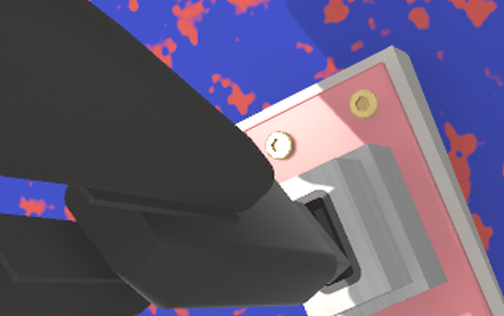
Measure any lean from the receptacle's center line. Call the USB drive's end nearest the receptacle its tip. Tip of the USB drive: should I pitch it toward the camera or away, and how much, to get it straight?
Away, 3.0°
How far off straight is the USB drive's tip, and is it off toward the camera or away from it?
3.0°, toward the camera
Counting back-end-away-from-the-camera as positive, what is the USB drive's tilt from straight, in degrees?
3.0 degrees
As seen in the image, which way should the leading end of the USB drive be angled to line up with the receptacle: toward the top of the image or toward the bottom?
top
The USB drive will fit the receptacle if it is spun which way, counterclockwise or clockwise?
clockwise
